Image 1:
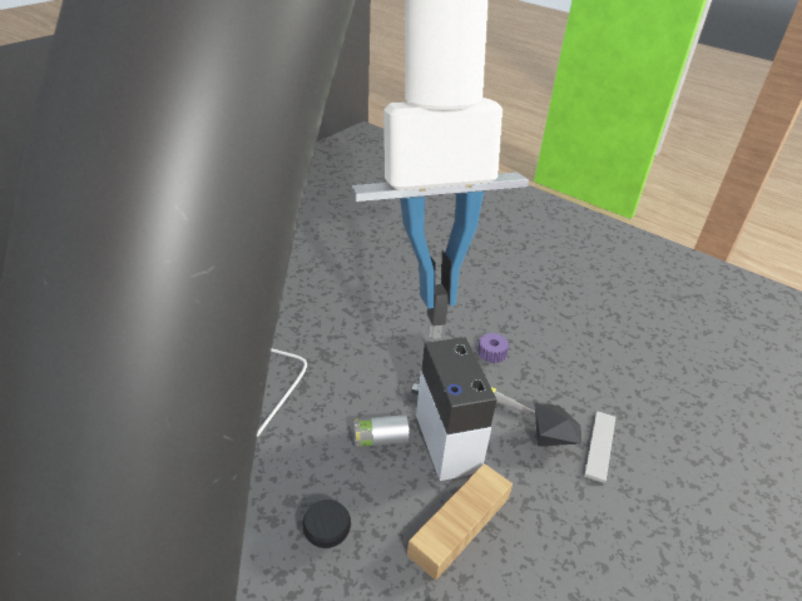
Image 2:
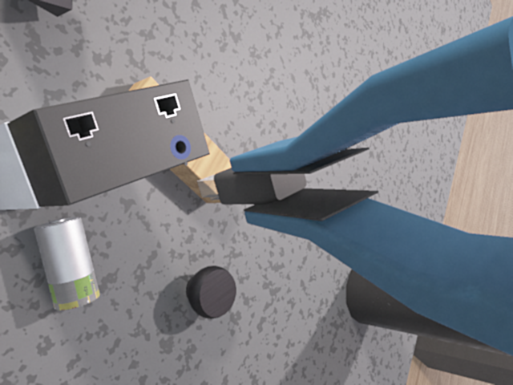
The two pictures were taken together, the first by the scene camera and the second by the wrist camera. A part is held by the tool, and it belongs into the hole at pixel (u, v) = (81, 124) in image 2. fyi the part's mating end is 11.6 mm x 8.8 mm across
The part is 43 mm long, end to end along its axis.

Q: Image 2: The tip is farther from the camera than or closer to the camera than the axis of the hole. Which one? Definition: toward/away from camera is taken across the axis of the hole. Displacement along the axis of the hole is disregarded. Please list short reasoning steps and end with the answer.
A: Image 2: tip at (211, 184), hole at (81, 124)
Image 1: tip at (434, 334), hole at (461, 349)
Let g be the gap along the axis, d the offset away from image 2's camera, and s the offset downward in image 2
s ≈ 33.7 mm
In image 2 it looks 34.3 mm out along the axis: 0.42 g + 0.89 d - 0.19 s = 34.3
In image 1 it looks 8.8 mm out along the axis: 0.73 g - 0.64 d - 0.23 s = 8.8
Solving: g = 44.4 mm, d = 24.8 mm
Answer: farther
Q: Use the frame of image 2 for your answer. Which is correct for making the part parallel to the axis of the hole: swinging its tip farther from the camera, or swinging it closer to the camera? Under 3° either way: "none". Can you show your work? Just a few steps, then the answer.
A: Tip at (211, 184)
30 mm back along its center line: (261, 181)
If it were straight, that would be at (266, 180)
The difference has a component of 4.5 px closer to the camera
At about 2.09 px/mm, that's 4.5 / 2.09 = 2.2 mm
Its tail end leans asin(2.2 / 30) = 4° that way, so its tip points farther from the camera
Answer: closer
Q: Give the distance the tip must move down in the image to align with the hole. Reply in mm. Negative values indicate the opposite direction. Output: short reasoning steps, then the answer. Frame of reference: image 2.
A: Tip at (211, 184), hole at (81, 124)
Gap along the axis ≈ 44.3 mm
Pushed straight in, it lands at (151, 189)
Its miss has a component of 77.6 px down in the image
Scale that way ≈ 2.3 px/mm
Offset = 77.6 / 2.3 = 33.7 mm
Answer: -33.7
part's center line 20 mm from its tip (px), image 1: (436, 314)
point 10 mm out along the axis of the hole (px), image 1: (463, 341)
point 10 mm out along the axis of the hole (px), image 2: (91, 120)
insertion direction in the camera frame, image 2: [-0.70, 0.04, 0.71]
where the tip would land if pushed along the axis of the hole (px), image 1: (430, 372)
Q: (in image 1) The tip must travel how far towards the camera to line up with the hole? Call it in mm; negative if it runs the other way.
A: -34.1
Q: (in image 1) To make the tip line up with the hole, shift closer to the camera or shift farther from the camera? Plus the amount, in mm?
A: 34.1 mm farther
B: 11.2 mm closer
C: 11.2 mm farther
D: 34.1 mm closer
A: A
